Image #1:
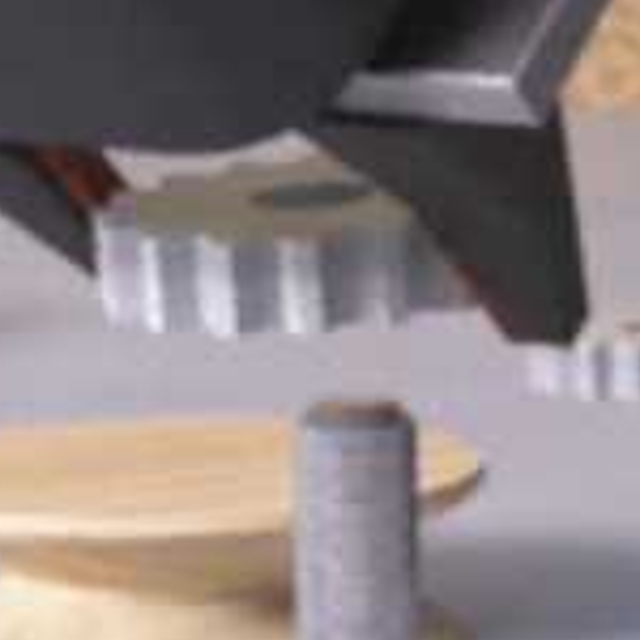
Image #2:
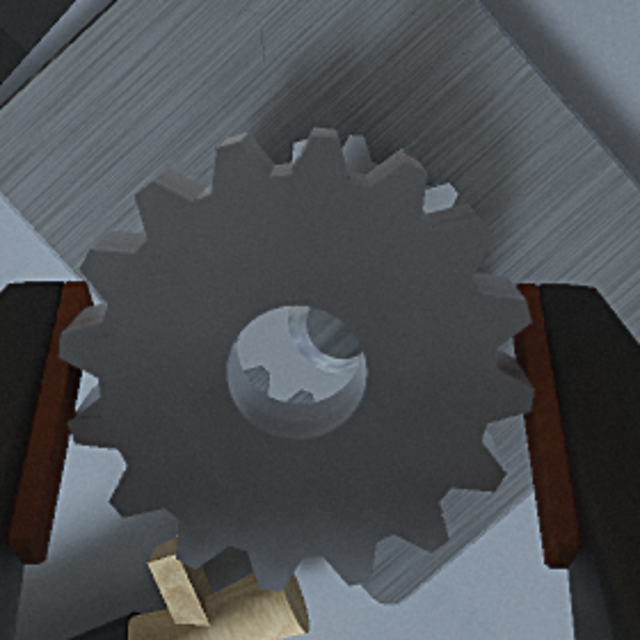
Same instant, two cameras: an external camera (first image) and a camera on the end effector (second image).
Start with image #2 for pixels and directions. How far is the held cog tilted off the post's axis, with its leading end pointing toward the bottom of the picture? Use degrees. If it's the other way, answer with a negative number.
-5.9

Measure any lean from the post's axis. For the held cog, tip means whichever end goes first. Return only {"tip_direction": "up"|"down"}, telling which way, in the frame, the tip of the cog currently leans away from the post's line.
{"tip_direction": "up"}
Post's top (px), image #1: (354, 399)
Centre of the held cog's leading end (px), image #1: (319, 285)
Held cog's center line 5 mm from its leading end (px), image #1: (314, 233)
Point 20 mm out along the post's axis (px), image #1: (350, 186)
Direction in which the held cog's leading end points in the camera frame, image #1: [0.06, 0.97, 0.22]
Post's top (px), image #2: (342, 323)
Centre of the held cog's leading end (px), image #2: (299, 343)
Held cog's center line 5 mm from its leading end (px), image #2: (298, 360)
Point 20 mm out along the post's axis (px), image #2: (342, 365)
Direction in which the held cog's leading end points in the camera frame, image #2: [0.01, -0.18, 0.98]
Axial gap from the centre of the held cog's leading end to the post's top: 10.5 mm
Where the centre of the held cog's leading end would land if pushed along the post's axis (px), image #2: (303, 324)
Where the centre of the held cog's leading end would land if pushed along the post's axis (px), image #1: (321, 396)

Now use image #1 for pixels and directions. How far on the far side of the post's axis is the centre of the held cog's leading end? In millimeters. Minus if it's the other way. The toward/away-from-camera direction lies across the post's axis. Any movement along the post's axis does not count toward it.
2.6

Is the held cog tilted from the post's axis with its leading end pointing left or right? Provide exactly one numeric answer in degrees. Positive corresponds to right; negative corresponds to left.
3.3

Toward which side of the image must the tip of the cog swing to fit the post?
Left
